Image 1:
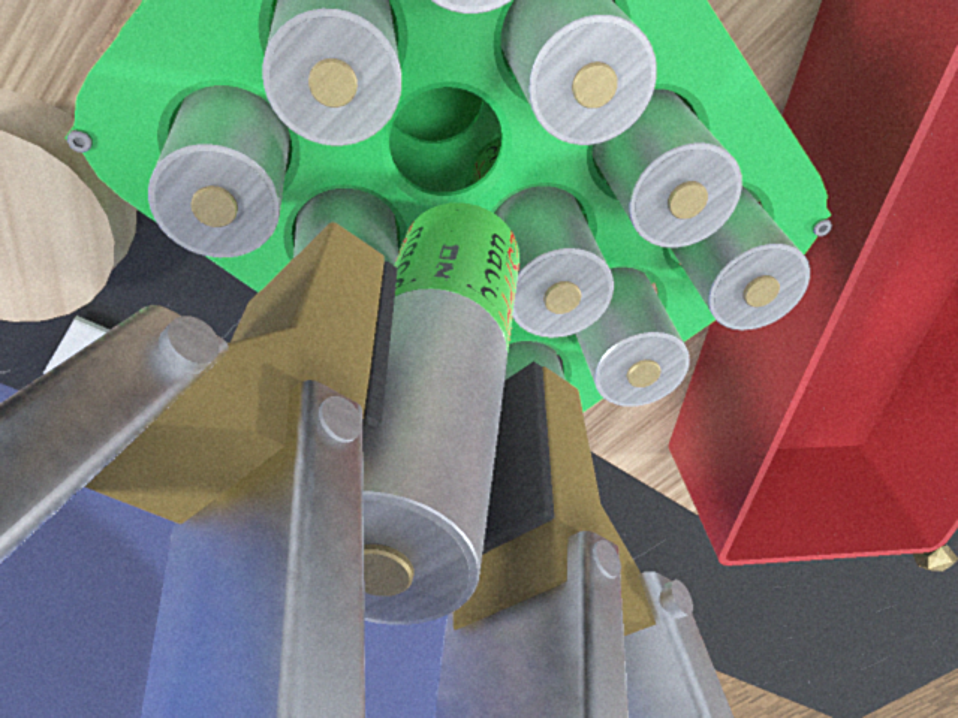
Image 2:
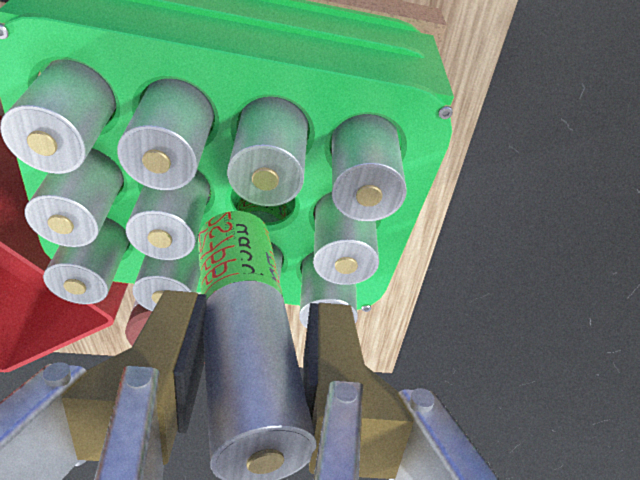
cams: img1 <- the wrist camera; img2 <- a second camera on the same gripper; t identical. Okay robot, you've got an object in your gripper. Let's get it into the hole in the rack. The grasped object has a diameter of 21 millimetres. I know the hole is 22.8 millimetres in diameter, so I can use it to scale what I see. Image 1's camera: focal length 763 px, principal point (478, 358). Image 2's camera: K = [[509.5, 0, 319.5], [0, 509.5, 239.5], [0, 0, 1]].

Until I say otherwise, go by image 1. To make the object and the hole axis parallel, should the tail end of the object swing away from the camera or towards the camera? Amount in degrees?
Away, 7°
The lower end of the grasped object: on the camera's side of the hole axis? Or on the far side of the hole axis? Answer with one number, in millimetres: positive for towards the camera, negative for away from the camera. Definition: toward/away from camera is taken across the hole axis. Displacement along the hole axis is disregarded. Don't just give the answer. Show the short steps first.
Image 1: tip at (461, 256), hole at (447, 147)
Image 2: tip at (234, 238), hole at (262, 204)
Let g be the gap along the axis, d the offset away from image 1's camera, and s the offset to the right in image 1
s ≈ -2.2 mm
In image 1 it looks 18.8 mm out along the axis: 0.42 g + 0.91 d + 0.02 s = 18.8
In image 2 it looks 11.5 mm out along the axis: 0.65 g - 0.38 d + 0.65 s = 11.5
Solving: g = 25.2 mm, d = 9.1 mm
Final answer: -9.1
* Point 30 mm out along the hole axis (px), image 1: (466, 222)
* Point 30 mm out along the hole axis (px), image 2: (252, 268)
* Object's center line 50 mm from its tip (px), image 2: (253, 375)
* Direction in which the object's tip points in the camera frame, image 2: [-0.21, -0.62, 0.76]
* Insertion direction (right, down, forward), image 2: [0.02, -0.70, 0.72]
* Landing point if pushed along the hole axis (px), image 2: (244, 186)
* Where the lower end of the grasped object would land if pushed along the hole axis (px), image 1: (446, 191)
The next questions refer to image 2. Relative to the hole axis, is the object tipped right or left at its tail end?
Right
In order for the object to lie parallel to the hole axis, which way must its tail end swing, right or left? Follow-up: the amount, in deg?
Left, 12°
